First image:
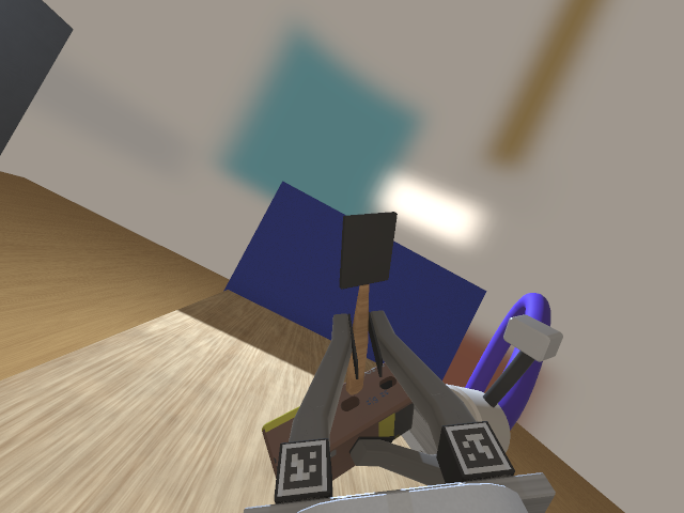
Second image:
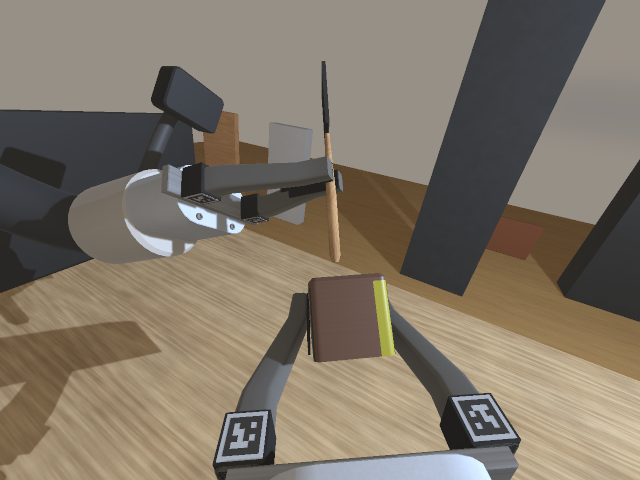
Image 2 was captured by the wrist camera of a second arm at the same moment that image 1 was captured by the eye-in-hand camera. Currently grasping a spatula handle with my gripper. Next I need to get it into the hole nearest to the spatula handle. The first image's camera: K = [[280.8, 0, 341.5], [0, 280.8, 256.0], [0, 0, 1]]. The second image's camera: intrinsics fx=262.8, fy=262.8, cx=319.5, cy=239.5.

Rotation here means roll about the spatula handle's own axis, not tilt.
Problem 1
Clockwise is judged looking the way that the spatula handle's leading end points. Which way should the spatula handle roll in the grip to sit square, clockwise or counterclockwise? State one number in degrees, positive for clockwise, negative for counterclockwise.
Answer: 21
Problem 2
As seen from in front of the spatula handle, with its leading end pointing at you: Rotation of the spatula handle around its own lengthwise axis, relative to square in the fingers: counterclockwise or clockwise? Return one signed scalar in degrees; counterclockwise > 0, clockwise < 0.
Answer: -21
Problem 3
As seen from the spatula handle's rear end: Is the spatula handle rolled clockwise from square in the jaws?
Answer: No
